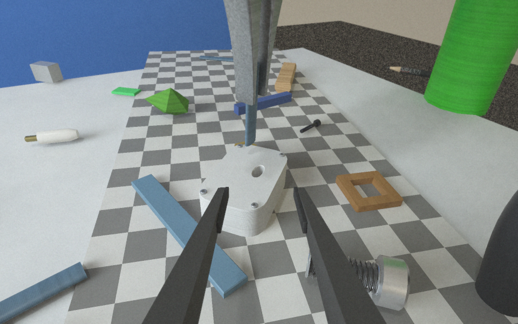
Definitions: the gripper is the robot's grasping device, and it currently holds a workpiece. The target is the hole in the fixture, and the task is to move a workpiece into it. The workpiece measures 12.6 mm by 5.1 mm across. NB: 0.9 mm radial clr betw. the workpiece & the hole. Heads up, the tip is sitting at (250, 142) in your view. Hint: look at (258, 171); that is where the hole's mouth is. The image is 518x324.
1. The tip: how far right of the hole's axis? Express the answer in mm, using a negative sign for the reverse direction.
-6.2
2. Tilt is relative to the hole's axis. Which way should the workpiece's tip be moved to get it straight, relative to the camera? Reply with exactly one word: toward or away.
toward
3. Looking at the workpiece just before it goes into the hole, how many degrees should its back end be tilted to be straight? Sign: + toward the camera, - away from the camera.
-6°
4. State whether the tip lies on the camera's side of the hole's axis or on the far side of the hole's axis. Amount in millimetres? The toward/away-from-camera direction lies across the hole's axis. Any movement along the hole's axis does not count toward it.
23.9 mm to the far side
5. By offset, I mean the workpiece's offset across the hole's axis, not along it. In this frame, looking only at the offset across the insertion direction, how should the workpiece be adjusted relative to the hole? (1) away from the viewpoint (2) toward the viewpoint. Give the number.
2
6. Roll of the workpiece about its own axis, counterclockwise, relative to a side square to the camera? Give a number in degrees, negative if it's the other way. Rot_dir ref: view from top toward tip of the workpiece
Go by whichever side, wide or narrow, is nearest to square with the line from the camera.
-31
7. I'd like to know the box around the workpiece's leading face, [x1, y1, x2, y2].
[244, 137, 255, 146]
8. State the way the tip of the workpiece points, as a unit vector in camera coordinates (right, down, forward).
[-0.05, 0.76, 0.65]
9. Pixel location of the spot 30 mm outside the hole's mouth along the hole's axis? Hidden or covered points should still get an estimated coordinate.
(259, 133)
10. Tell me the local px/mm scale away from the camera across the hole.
0.8
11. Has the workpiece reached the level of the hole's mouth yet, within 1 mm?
no
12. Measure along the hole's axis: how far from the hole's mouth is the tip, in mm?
9.1 mm
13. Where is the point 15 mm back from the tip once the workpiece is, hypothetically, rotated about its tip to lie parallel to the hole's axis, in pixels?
(250, 124)
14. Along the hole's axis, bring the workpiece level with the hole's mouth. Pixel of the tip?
(250, 152)
